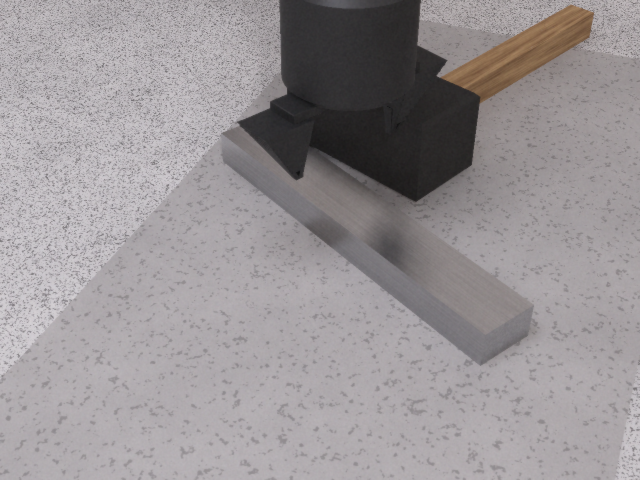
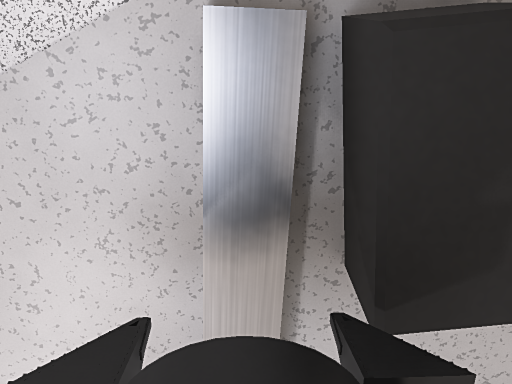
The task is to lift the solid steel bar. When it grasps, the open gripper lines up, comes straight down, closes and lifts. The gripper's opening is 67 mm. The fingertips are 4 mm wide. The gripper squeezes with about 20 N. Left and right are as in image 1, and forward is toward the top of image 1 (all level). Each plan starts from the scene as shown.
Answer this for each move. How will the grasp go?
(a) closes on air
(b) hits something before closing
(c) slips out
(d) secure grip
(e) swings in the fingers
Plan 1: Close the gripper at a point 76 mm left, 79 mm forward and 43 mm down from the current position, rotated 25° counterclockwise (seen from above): c
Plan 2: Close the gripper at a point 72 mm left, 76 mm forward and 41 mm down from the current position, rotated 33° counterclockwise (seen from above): c
